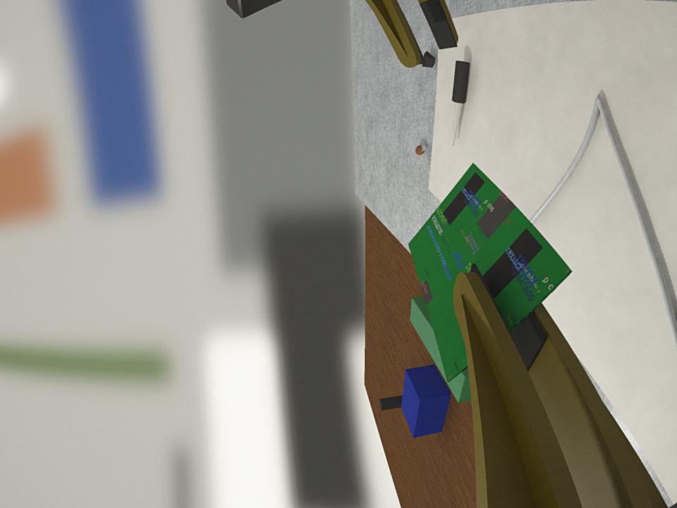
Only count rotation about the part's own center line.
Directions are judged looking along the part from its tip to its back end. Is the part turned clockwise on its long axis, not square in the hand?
No
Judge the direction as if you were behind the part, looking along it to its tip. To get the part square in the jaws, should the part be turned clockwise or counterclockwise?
Counterclockwise
